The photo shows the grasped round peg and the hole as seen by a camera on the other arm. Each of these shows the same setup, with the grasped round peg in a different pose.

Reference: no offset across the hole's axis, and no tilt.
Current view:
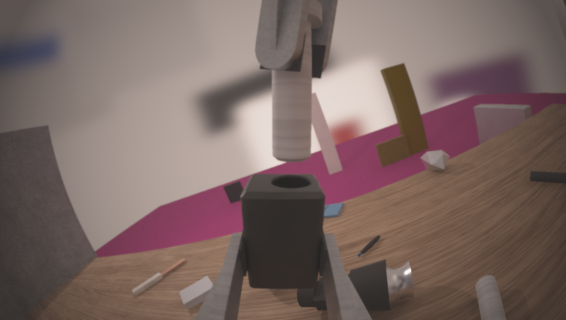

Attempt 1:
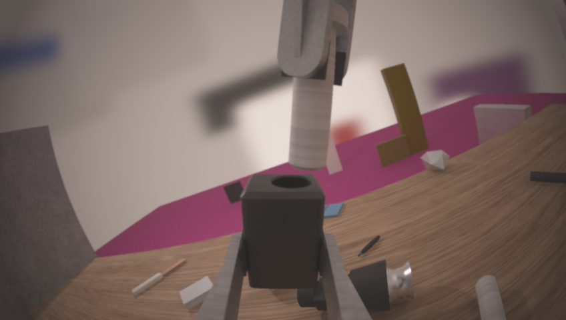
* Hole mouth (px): (291, 181)
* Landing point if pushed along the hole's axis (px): (306, 181)
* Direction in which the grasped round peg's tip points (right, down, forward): [-0.06, 0.96, 0.26]
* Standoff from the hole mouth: 8 mm

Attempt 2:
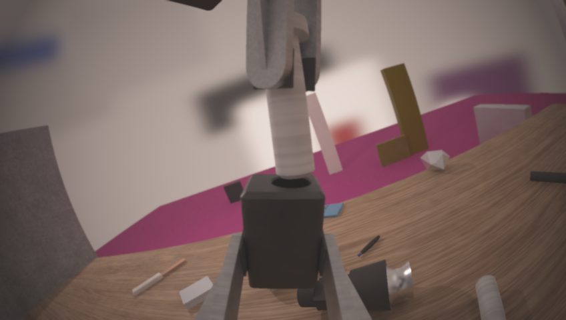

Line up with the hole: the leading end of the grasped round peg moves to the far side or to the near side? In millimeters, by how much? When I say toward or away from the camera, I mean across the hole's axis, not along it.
Far side, 2 mm
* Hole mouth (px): (291, 181)
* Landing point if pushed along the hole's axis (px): (295, 182)
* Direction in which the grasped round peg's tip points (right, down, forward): [0.12, 0.98, 0.16]
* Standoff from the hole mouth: 4 mm

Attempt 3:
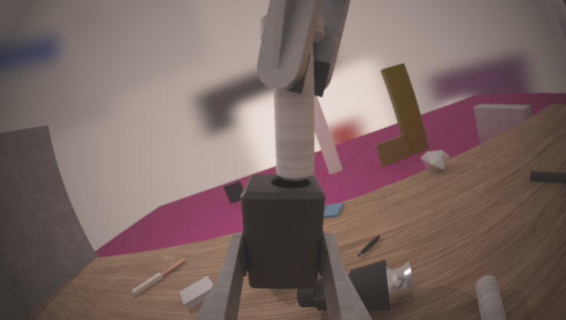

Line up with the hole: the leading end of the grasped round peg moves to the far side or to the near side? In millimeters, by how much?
0 mm
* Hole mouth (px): (291, 181)
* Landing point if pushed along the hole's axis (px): (295, 180)
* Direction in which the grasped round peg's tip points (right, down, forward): [0.03, 0.97, 0.26]
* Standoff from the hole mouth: 3 mm

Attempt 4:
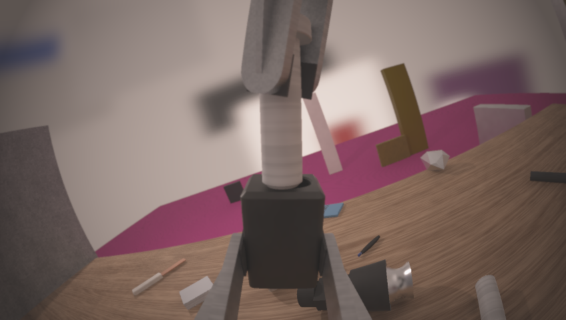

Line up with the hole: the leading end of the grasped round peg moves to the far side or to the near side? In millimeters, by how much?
Far side, 6 mm
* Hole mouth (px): (291, 181)
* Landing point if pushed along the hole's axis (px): (282, 185)
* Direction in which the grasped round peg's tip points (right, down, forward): [0.02, 0.98, 0.18]
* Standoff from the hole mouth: 0 mm

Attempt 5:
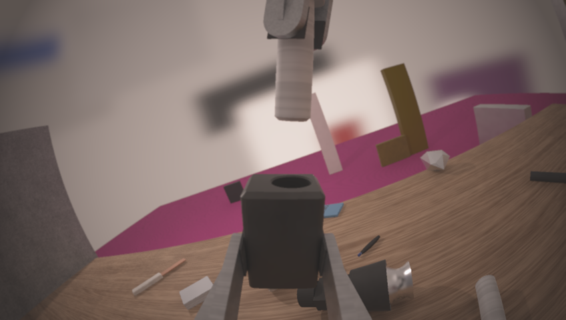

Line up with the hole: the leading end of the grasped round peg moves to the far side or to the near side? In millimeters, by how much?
Near side, 10 mm
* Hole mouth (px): (291, 181)
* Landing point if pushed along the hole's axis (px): (291, 175)
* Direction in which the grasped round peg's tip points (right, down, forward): [-0.04, 0.97, 0.24]
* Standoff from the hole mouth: 29 mm

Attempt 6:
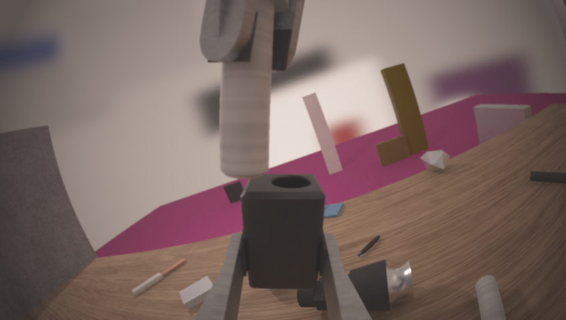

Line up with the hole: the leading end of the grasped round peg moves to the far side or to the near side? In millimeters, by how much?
Far side, 23 mm
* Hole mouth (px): (291, 181)
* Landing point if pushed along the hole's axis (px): (245, 199)
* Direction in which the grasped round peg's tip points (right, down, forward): [-0.03, 0.98, 0.18]
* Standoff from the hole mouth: 11 mm

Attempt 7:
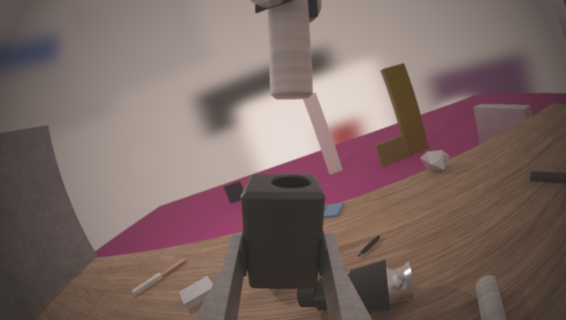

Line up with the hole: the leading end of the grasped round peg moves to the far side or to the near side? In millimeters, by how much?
Far side, 6 mm
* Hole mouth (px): (291, 181)
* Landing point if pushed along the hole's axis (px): (291, 185)
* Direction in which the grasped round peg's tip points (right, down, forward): [0.04, 0.98, 0.20]
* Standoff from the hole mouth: 40 mm
